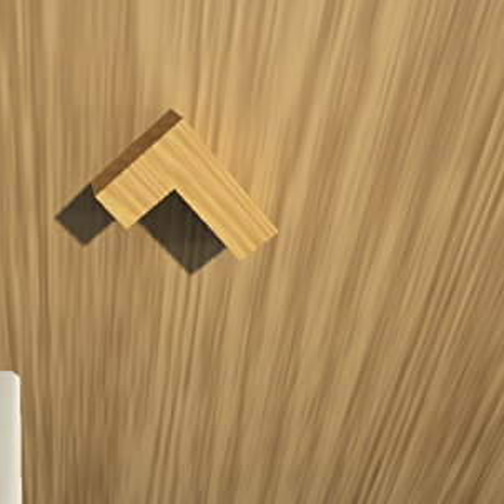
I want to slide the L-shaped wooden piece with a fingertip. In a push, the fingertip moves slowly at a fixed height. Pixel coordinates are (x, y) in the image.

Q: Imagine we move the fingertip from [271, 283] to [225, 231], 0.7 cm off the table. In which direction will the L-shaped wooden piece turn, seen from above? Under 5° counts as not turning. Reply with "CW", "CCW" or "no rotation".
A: no rotation
